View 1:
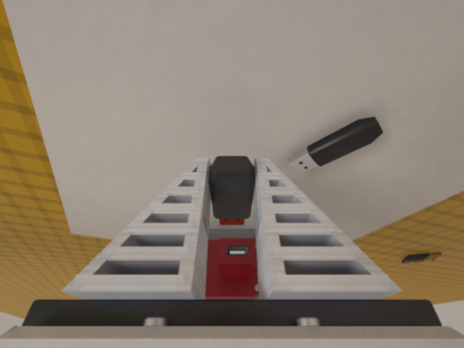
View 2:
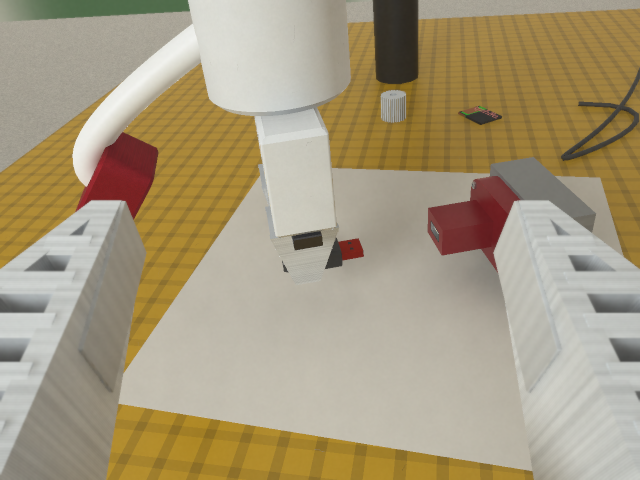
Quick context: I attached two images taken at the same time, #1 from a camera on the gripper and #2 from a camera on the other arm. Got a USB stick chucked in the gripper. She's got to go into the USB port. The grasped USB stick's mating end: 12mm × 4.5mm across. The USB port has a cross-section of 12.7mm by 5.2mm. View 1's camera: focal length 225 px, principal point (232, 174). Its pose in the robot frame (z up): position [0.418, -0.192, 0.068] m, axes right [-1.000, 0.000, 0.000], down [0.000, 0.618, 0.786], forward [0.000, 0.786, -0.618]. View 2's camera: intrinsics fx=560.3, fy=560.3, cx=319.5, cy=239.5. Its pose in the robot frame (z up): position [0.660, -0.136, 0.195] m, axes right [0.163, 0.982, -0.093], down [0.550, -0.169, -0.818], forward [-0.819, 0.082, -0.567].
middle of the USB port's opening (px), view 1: (237, 250)
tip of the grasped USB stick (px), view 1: (231, 221)
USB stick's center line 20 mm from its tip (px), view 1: (231, 199)
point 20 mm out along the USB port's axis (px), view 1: (237, 238)
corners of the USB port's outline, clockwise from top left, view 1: (227, 246), (246, 246), (247, 254), (227, 254)
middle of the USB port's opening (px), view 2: (434, 231)
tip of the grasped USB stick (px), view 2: (361, 247)
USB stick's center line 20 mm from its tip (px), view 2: (324, 253)
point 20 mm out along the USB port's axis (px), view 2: (399, 237)
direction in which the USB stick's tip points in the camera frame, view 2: [0.98, -0.17, 0.08]
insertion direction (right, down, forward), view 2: [0.98, -0.17, 0.08]
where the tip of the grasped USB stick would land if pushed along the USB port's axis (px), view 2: (436, 234)
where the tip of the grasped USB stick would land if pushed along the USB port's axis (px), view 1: (231, 251)

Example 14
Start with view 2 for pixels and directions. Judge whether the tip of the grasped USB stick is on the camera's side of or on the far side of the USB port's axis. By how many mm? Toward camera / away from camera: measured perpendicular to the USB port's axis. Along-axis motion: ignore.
2.9 mm to the camera's side

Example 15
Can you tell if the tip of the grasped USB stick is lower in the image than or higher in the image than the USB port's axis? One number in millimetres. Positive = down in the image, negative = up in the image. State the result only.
1.7

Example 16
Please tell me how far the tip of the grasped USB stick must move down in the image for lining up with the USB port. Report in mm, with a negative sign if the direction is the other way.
-1.7
